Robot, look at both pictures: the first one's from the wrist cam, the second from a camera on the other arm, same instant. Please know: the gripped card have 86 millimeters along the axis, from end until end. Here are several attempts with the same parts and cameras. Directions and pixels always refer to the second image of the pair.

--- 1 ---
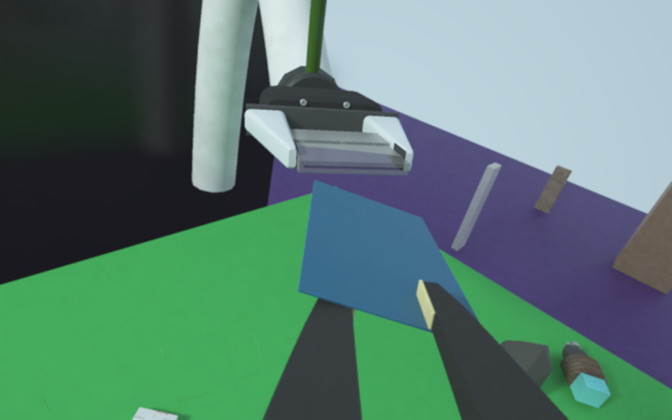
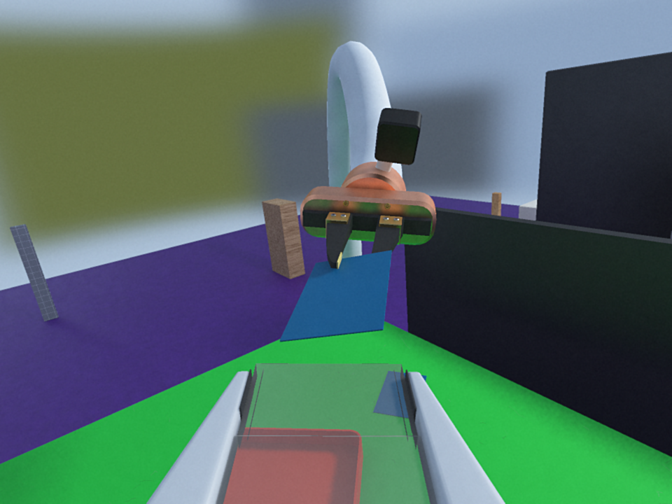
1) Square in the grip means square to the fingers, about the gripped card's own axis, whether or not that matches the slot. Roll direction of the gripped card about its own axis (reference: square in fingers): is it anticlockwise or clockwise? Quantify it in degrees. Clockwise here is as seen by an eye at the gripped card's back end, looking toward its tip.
16.0° clockwise

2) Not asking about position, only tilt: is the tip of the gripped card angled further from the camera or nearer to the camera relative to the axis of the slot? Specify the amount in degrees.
1.5° further

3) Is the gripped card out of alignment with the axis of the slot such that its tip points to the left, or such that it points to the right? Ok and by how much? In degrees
10.2° left
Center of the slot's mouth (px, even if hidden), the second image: [328, 369]

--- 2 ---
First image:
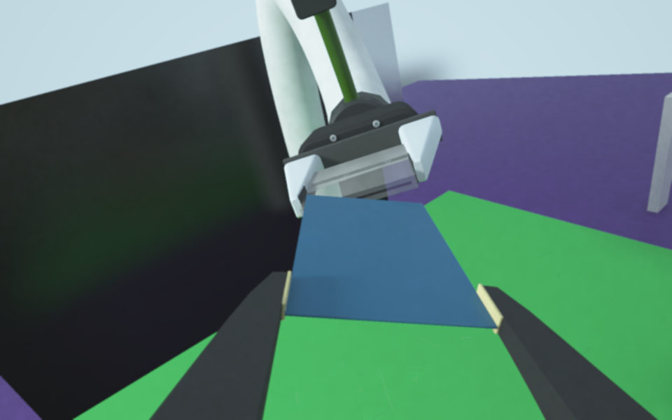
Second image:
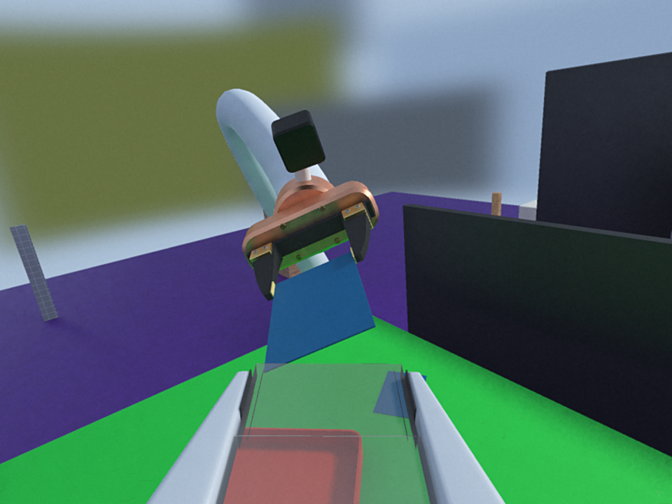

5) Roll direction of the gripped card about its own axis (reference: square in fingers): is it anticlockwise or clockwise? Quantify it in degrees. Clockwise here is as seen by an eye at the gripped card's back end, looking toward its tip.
0.0°

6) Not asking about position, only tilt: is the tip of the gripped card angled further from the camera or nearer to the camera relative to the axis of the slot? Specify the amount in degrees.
3.1° nearer

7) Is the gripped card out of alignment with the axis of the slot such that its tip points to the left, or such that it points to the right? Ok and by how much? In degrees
4.3° right
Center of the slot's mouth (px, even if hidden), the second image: [328, 369]
